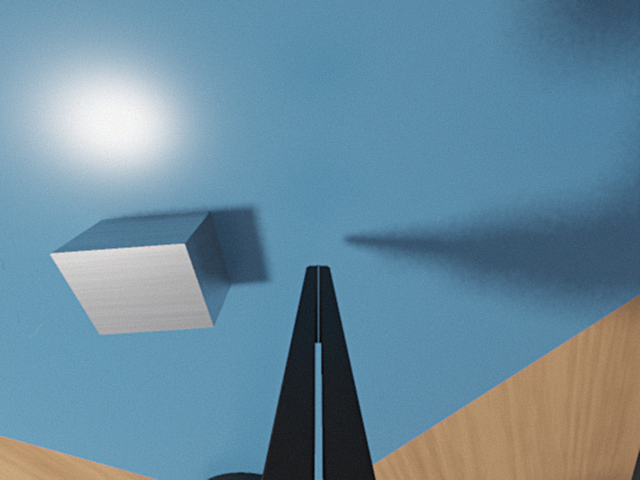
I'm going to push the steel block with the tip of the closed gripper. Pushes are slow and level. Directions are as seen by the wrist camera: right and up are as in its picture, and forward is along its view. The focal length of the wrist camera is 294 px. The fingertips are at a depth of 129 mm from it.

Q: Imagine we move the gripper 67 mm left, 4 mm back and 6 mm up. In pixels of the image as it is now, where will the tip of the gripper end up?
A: (161, 255)

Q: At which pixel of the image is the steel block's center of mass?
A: (156, 271)

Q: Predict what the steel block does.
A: It slides, and turns counterclockwise by about 20° (seen from above).

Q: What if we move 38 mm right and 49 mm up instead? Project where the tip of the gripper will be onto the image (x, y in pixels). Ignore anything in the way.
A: (404, 157)
